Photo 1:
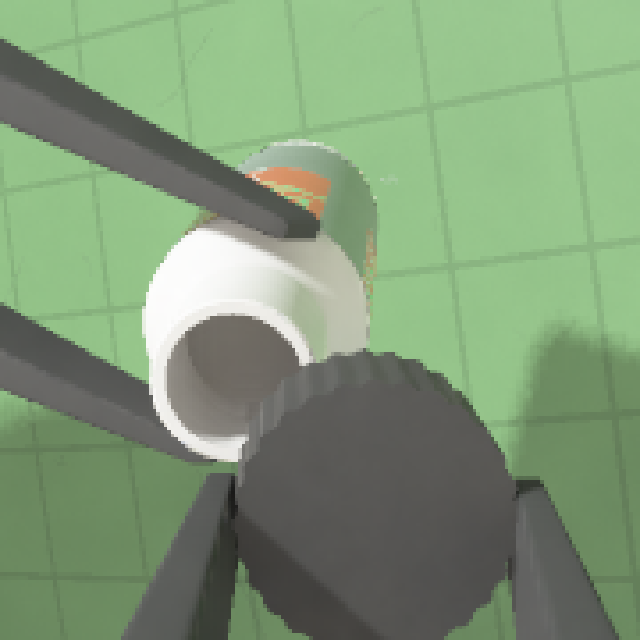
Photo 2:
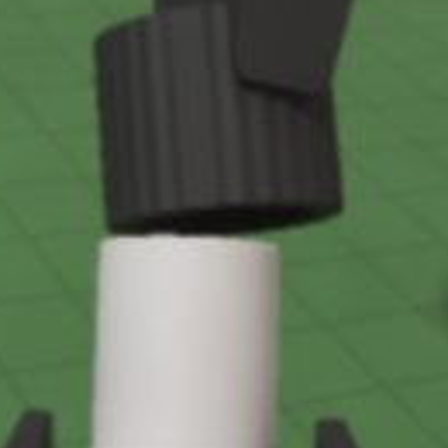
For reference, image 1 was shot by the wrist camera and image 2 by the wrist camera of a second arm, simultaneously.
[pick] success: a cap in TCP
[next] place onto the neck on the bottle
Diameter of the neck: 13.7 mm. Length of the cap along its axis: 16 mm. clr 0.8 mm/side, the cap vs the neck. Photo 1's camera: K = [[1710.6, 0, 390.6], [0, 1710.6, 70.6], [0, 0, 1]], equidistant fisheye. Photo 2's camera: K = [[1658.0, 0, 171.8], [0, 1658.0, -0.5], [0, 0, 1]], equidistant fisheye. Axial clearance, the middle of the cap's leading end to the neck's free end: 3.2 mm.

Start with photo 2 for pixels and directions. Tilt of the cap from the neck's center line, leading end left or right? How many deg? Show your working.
Leading end at (225,221)
10 mm back along its center line: (215,105)
If it were straight, that would be at (228,104)
The difference has a component of 12.9 px left
At about 11.77 px/mm, that's 12.9 / 11.77 = 1.1 mm
Its back end leans asin(1.1 / 10) = 6° that way, so its leading end points right
=> right, 6°
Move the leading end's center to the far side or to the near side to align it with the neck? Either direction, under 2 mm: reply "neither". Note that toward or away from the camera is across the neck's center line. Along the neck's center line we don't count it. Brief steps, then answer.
Photo 2: leading end at (225,221), neck at (189,245)
Photo 1: leading end at (365,474), neck at (233,381)
Let g be the gap along the axis, d the offset away from photo 2's camera, and s the offset to the right in photo 2
s ≈ 2.8 mm
In photo 2 it looks 2.1 mm out along the axis: 1.0 g - 0.09 d = 2.1
In photo 1 it looks 12.4 mm across the axis (right is positive): 1.0 d + 0.04 s = 12.4
Solving: g = 3.2 mm, d = 12.3 mm
=> near side
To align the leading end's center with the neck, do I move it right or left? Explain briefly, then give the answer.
Leading end at (225,221), neck at (189,245)
Gap along the axis ≈ 3.2 mm
Pushed straight on, it lands at (224,260)
Its miss has a component of 34.9 px right
Scale that way ≈ 12.52 px/mm
Offset = 34.9 / 12.52 = 2.8 mm
=> left
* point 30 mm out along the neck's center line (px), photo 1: (189,495)
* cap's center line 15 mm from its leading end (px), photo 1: (376,517)
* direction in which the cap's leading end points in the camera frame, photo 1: [-0.06, 0.03, 1.00]
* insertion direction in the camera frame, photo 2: [-0.03, 0.97, -0.24]
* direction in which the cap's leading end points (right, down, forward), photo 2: [0.08, 0.96, -0.27]
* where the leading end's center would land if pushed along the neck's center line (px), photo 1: (366,462)
